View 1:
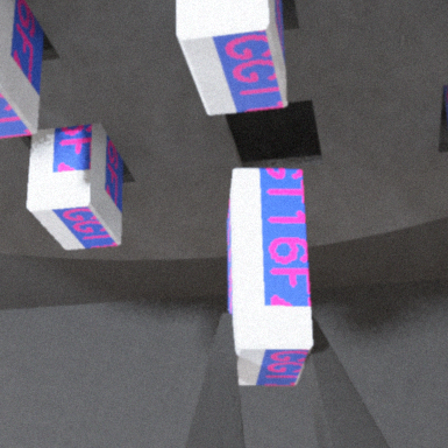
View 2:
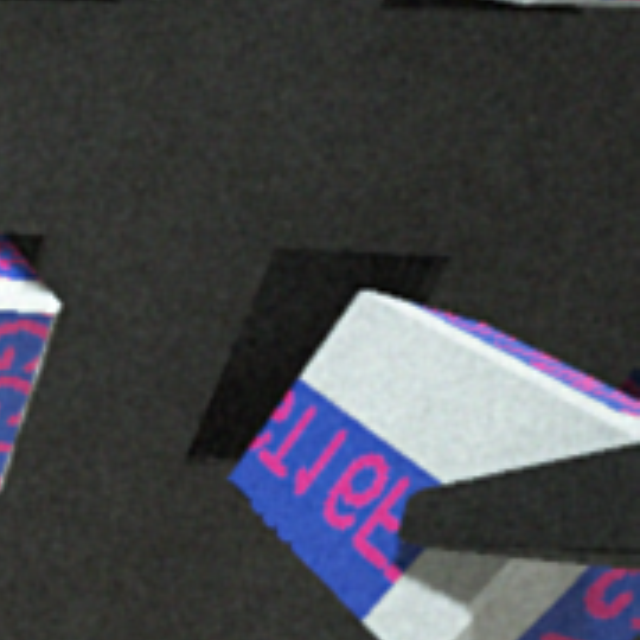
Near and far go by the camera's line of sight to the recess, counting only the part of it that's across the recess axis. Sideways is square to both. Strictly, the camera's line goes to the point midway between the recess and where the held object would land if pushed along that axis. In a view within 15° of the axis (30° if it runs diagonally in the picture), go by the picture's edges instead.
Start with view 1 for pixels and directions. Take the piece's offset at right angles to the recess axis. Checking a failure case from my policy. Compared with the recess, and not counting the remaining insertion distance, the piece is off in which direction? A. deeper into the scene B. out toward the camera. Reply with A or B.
B
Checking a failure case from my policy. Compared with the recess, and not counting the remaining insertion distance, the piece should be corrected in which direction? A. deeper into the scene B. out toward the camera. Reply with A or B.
A
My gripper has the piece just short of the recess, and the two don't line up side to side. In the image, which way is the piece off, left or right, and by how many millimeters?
Left, 3 mm
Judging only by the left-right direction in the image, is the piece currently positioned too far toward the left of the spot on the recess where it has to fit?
Yes
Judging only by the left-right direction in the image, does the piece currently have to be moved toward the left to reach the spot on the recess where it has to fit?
No
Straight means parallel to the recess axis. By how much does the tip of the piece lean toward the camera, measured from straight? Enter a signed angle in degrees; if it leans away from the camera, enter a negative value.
-3°
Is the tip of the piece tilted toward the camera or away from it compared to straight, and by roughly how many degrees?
Away from the camera, 3°
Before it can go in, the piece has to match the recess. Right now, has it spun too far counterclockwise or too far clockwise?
clockwise
